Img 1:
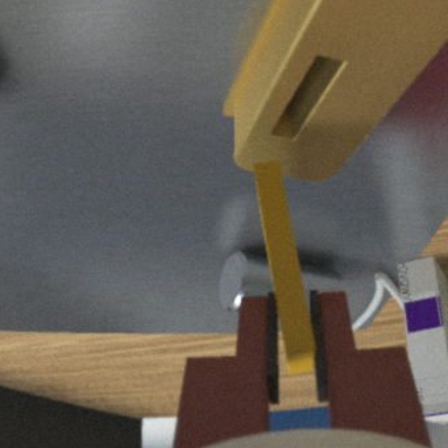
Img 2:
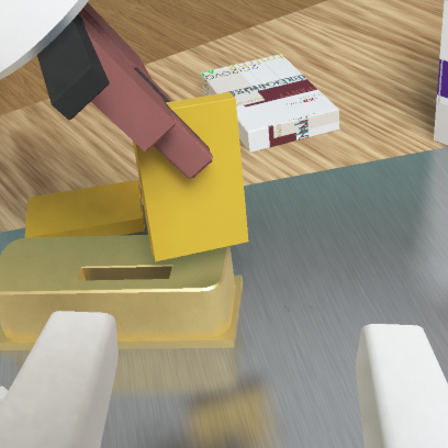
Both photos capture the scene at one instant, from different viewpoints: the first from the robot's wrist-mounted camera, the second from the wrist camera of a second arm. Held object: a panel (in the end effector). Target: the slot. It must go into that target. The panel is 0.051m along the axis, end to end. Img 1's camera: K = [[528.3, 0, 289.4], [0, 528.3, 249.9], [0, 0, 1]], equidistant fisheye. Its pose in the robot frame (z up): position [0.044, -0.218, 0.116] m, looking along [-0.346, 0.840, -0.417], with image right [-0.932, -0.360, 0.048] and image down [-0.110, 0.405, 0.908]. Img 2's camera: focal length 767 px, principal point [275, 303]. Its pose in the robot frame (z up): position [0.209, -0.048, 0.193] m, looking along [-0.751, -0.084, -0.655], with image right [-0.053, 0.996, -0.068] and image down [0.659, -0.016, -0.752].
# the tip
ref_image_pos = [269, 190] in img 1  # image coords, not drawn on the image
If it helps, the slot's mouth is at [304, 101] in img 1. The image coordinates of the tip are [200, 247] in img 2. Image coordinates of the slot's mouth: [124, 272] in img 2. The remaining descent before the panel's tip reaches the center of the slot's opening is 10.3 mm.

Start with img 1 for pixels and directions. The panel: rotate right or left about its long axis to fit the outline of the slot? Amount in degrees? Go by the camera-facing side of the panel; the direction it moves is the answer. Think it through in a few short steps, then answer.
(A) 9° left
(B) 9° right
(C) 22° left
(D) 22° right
Across its tip, its midline runs from [257, 192] to [280, 188]
Matched to the slot, that would run from [257, 190] to [279, 191]
So it's rolled about 22° left
Answer: D

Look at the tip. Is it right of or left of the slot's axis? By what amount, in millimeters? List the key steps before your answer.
Tip at [269, 190], slot at [304, 101]
Gap along the axis ≈ 10.3 mm
Pushed straight in, it lands at [268, 161]
Its miss has a component of 39.2 px left
Scale that way ≈ 3.6 px/mm
Offset = 39.2 / 3.6 = 10.9 mm
Answer: Left, 10.9 mm

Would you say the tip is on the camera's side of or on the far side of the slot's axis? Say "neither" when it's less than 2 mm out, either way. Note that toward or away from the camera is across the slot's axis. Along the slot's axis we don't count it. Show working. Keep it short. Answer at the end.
Img 1: tip at [269, 190], slot at [304, 101]
Img 2: tip at [200, 247], slot at [124, 272]
Let g be the gap along the axis, d the offset away from img 1's camera, and s the offset to the right in img 1
s ≈ -10.9 mm
In img 1 it looks 24.7 mm out along the axis: 0.76 g + 0.65 d + 0.03 s = 24.7
In img 2 it looks 26.9 mm across the axis (right is positive): 1.0 d - 0.04 s = 26.9
Solving: g = 10.3 mm, d = 26.5 mm
Answer: Far side

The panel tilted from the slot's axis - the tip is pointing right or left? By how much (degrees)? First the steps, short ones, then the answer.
Tip at [269, 190]
50 mm back along its center line: [300, 361]
If it were straight, that would be at [275, 361]
The difference has a component of 24.8 px right
At about 3.92 px/mm, that's 24.8 / 3.92 = 6.3 mm
Its tail end leans asin(6.3 / 50) = 7° that way, so its tip points left
Answer: Left, 7°

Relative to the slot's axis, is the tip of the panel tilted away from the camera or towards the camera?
Towards
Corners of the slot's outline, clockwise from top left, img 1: [317, 55], [344, 62], [293, 140], [269, 136]
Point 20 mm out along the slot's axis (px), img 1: [309, 165]
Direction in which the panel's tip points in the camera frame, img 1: [-0.17, -0.91, 0.37]
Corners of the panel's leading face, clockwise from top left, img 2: [151, 253], [242, 233], [248, 242], [155, 262]
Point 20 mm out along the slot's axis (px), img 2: [113, 226]
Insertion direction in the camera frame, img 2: [0.07, 0.75, 0.66]
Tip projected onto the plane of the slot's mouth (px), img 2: [204, 270]

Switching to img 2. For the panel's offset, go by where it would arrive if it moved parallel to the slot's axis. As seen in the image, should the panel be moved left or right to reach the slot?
Left

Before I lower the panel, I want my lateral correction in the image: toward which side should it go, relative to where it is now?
The left.
